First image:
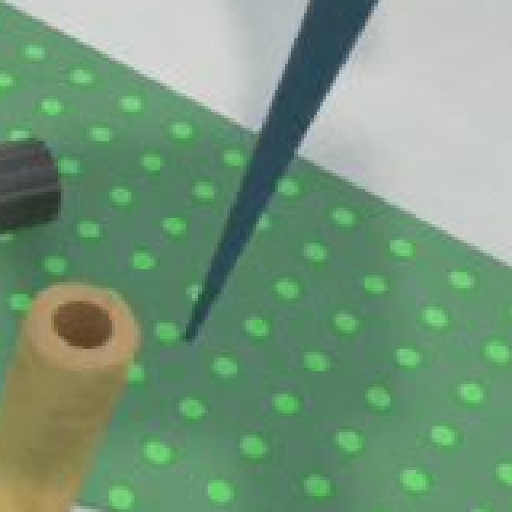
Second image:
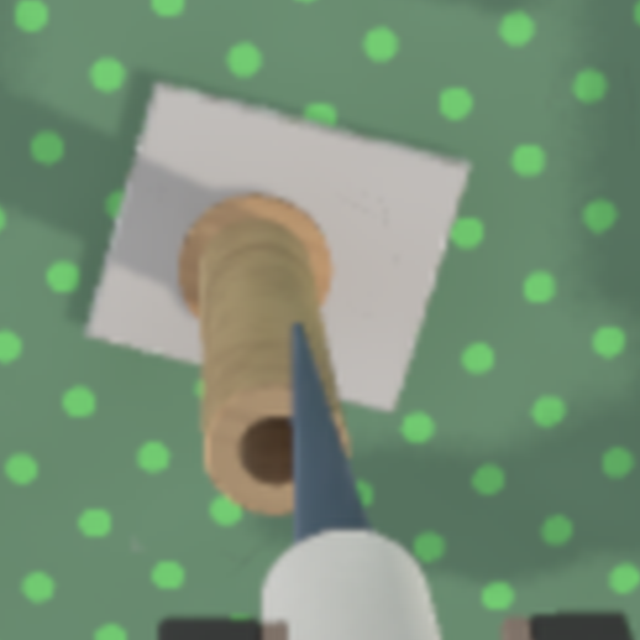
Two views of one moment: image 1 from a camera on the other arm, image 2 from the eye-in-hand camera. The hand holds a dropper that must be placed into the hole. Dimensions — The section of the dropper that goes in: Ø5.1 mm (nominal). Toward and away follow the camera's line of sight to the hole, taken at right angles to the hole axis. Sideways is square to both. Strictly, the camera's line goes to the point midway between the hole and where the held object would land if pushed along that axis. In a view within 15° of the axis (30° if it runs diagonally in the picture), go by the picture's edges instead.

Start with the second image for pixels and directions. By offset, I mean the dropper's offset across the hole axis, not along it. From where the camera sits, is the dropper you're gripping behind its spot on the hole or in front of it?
In front
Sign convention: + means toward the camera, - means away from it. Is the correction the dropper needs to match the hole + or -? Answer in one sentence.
The correction is -.
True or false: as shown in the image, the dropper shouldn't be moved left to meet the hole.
False
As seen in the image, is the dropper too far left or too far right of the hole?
Too far right
